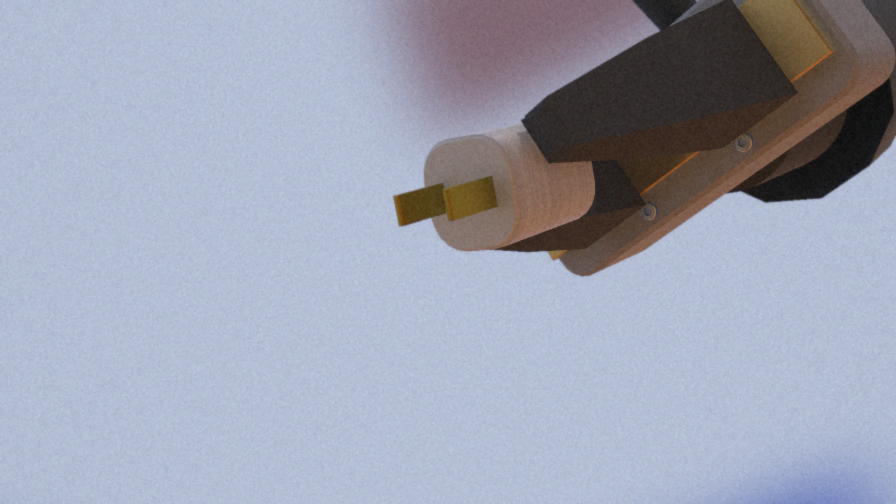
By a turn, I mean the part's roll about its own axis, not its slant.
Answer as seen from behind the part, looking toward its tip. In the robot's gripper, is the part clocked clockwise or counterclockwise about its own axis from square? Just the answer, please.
Counterclockwise

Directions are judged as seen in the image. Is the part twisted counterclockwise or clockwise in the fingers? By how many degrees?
27.1 degrees clockwise

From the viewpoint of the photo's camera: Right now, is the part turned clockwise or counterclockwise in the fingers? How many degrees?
27.1 degrees clockwise

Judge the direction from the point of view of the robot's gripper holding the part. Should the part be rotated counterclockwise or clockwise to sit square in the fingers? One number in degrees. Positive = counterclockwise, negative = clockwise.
-27.1
